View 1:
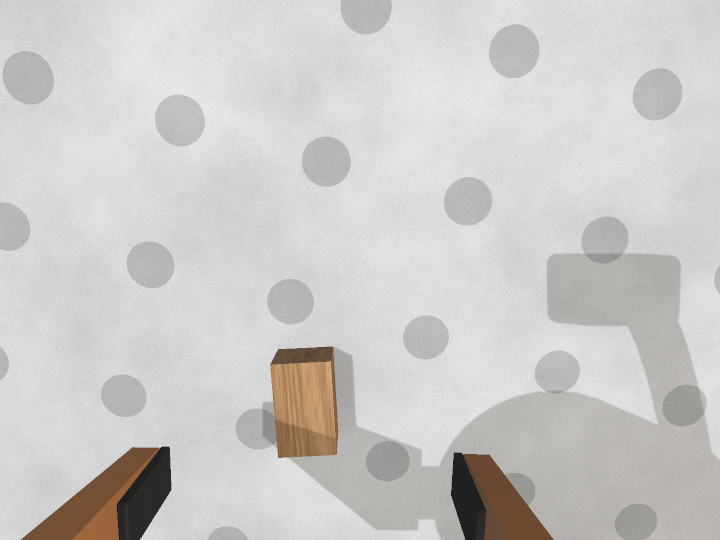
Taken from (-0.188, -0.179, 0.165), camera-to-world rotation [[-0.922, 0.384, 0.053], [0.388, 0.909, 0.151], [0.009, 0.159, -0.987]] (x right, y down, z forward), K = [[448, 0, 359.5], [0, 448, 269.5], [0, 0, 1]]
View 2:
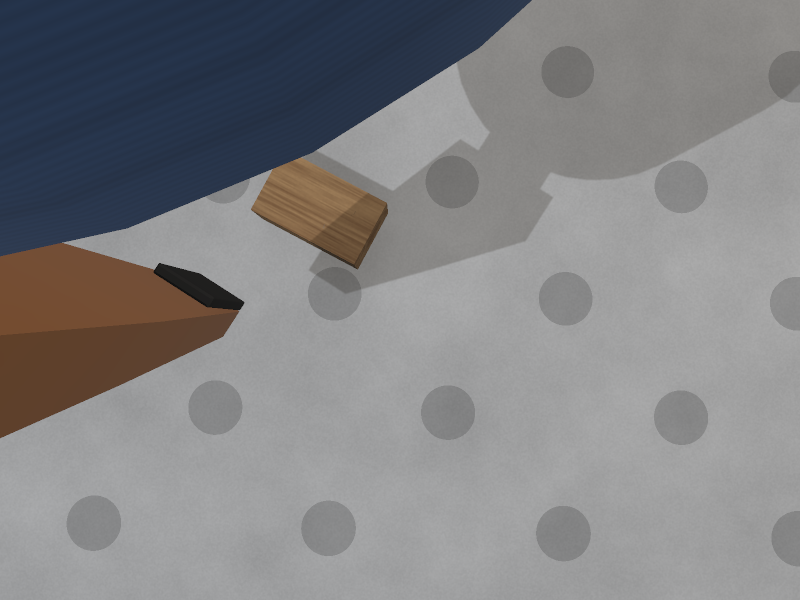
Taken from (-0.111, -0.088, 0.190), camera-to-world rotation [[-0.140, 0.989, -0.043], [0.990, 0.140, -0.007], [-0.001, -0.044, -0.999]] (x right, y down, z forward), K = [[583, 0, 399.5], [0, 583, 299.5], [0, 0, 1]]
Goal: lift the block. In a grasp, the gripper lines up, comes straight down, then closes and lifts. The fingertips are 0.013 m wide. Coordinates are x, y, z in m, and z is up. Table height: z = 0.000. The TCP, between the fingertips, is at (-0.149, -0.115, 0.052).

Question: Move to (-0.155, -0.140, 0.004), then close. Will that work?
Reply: No.
